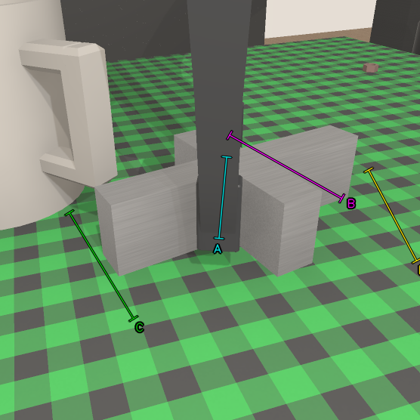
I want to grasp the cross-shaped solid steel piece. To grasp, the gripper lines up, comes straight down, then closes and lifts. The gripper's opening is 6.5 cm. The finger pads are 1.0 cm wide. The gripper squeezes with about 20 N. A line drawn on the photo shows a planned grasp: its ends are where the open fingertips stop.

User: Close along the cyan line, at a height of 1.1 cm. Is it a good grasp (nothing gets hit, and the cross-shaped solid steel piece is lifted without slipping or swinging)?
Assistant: Yes
